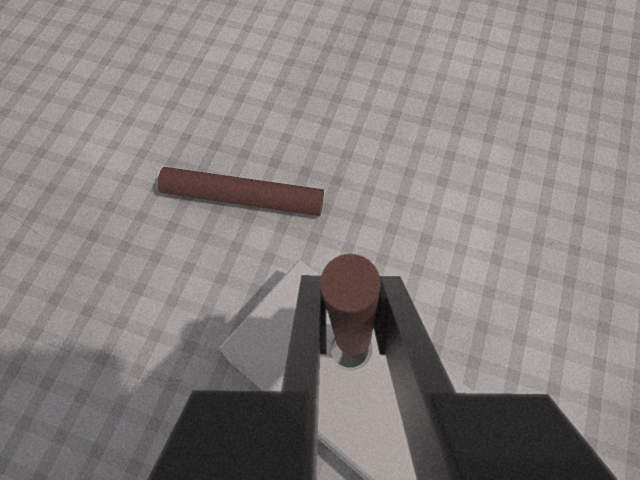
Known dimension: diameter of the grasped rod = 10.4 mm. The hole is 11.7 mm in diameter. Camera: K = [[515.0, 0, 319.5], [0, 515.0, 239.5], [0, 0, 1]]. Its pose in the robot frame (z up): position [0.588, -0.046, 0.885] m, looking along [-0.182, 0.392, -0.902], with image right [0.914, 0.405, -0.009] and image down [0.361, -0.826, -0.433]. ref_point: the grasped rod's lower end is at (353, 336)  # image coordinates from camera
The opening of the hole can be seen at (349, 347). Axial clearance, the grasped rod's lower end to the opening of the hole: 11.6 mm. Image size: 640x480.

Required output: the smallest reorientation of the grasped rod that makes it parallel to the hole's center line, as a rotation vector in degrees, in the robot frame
[-7, 1, 0]

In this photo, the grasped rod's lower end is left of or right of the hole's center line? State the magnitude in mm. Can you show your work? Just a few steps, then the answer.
Lower end at (353, 336), hole at (349, 347)
Gap along the axis ≈ 11.6 mm
Pushed straight in, it lands at (351, 346)
Its miss has a component of 1.7 px right
Scale that way ≈ 3.25 px/mm
Offset = 1.7 / 3.25 = 0.5 mm
Final answer: Right, 0.5 mm

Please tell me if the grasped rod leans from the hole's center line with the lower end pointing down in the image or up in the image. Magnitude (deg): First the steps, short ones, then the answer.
Lower end at (353, 336)
50 mm back along its center line: (351, 298)
If it were straight, that would be at (365, 271)
The difference has a component of 26.5 px down in the image
At about 4.75 px/mm, that's 26.5 / 4.75 = 5.6 mm
Its upper end leans asin(5.6 / 50) = 6° that way, so its lower end points up in the image
Final answer: Up, 6°
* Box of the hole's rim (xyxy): [330, 329, 368, 366]
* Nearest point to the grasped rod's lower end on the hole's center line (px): (351, 337)
